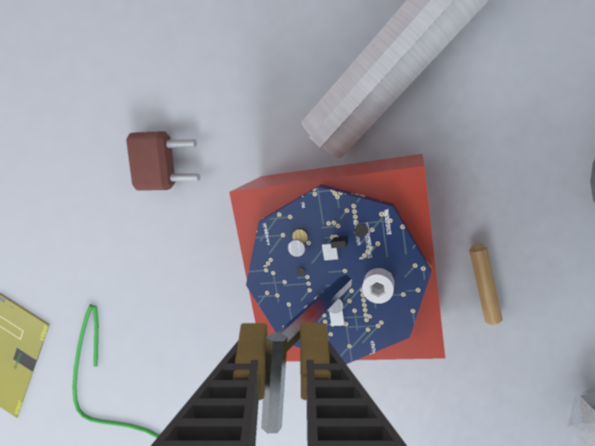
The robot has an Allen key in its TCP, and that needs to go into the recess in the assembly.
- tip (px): (345, 281)
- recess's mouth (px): (377, 289)
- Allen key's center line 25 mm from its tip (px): (325, 300)
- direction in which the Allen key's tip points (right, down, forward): [0.37, -0.13, 0.92]
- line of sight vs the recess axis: 23°
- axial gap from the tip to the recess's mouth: 11.5 mm
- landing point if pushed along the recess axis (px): (349, 270)
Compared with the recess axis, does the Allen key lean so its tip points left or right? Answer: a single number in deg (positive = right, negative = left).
9
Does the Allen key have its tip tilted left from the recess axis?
no
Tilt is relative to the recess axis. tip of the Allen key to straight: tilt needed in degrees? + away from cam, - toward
-4°
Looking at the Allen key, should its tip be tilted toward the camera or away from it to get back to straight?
toward
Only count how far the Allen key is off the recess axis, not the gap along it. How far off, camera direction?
4.2 mm too close to the camera.
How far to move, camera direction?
4.2 mm away from the camera.
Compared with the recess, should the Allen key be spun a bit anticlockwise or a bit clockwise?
anticlockwise
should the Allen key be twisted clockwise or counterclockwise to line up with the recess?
counterclockwise
